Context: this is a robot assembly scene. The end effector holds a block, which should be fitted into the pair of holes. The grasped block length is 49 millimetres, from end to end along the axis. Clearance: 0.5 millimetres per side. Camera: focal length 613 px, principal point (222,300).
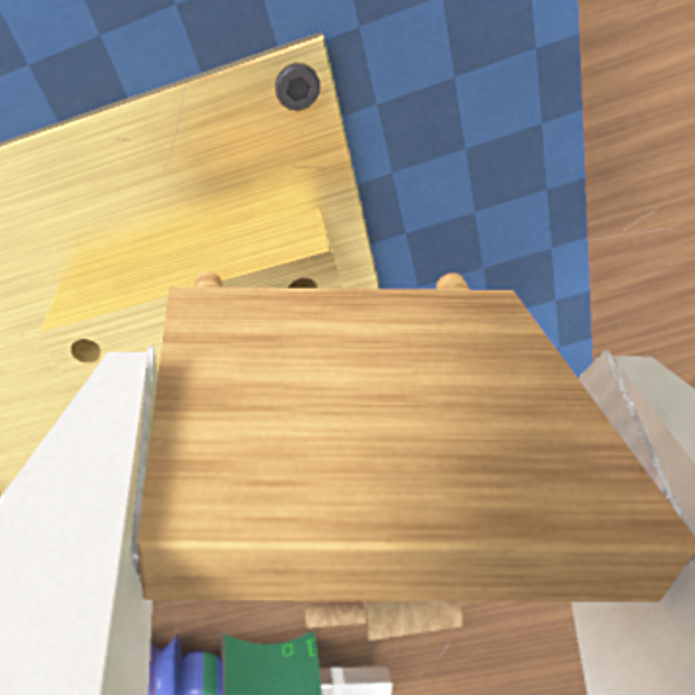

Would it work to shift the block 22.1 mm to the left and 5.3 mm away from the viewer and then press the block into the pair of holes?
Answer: No. Roll the block 19.1° anticlockwise, as seen from its rear end. Then make that move, and slide it straight in.
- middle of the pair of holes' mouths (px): (191,322)
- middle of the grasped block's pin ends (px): (329,281)
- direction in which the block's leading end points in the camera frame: [0.00, -0.55, 0.83]
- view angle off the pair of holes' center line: 35.8°
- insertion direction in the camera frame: [0.00, -0.55, 0.83]
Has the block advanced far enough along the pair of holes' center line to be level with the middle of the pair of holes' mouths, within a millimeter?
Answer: yes
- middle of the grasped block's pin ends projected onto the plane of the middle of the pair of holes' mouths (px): (328,281)
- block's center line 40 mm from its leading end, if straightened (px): (389,495)
